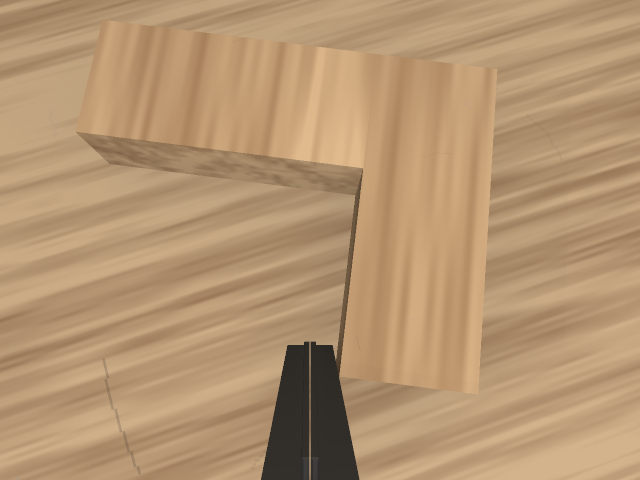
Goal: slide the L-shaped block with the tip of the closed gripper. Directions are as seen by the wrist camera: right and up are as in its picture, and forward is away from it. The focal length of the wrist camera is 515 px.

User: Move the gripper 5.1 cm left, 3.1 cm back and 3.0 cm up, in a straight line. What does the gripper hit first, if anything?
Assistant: Nothing

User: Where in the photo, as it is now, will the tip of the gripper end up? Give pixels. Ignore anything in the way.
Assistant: (9, 230)

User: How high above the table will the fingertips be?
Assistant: 4.7 cm
